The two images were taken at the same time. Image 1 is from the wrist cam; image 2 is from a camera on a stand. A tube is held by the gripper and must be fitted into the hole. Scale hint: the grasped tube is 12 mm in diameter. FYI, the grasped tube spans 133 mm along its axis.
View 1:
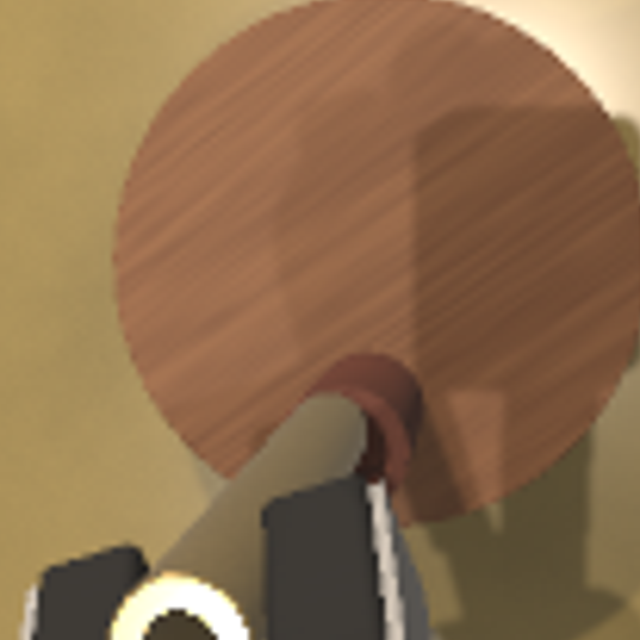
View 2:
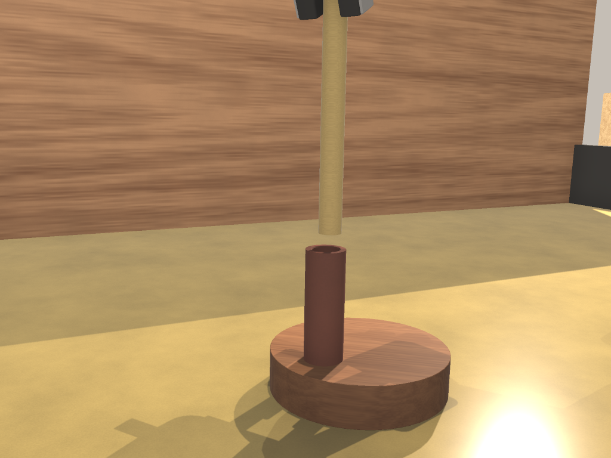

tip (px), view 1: [328, 432]
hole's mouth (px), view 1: [341, 452]
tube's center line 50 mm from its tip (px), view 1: [291, 485]
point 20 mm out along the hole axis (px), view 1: [330, 472]
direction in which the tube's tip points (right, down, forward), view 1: [0.16, -0.13, 0.98]
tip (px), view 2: [329, 233]
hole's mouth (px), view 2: [325, 248]
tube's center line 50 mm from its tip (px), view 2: [332, 134]
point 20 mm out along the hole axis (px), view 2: [326, 209]
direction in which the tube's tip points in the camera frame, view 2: [-0.02, 0.98, 0.18]
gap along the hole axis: 7.5 mm
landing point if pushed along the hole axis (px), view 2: [329, 247]
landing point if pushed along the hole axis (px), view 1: [332, 426]

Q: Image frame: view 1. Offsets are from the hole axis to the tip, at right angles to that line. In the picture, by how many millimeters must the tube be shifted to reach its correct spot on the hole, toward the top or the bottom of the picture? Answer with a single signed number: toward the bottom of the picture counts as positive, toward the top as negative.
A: +4.1 mm
